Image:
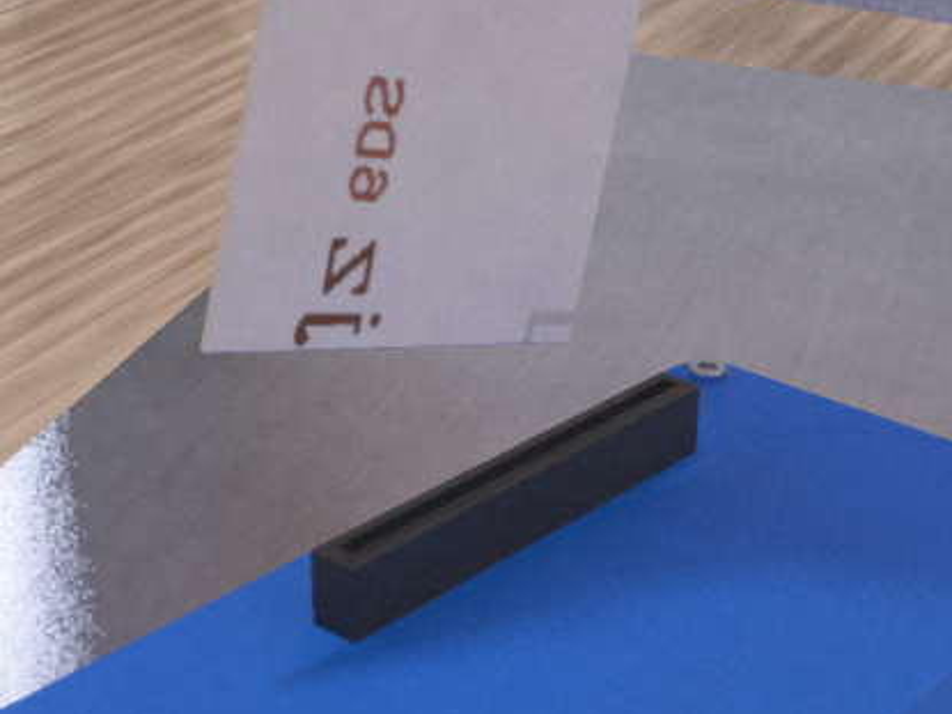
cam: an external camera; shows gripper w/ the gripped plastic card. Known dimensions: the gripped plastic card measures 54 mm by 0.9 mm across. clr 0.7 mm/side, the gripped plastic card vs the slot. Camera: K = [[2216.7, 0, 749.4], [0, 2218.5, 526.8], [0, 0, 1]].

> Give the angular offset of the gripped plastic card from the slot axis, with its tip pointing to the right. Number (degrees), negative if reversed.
-11

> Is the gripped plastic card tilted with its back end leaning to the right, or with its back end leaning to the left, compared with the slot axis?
right

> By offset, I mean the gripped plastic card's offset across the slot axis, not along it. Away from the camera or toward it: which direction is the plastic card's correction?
Away from the camera.

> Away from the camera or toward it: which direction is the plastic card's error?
Toward the camera.

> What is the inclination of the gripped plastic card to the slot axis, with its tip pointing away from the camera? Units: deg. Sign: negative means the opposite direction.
-12

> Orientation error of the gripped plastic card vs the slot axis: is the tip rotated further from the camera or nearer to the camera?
nearer

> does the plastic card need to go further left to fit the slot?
no

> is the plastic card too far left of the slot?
yes
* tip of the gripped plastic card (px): [402, 347]
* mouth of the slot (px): [521, 458]
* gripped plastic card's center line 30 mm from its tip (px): [460, 52]
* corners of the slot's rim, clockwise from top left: [337, 546], [662, 379], [677, 384], [353, 553]
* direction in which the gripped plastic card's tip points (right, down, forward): [-0.23, 0.94, 0.24]
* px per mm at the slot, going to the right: 9.1
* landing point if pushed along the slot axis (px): [404, 504]
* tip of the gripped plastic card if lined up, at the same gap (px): [523, 306]
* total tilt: 16 degrees
